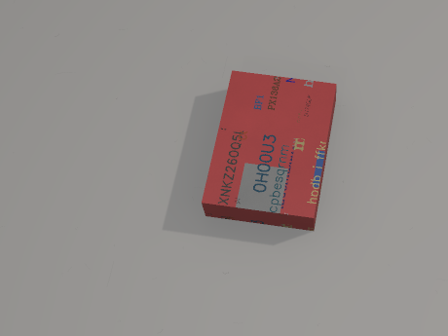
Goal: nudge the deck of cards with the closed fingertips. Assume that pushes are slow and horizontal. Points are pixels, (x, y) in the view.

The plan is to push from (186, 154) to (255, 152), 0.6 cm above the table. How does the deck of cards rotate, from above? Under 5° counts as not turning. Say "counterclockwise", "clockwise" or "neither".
neither
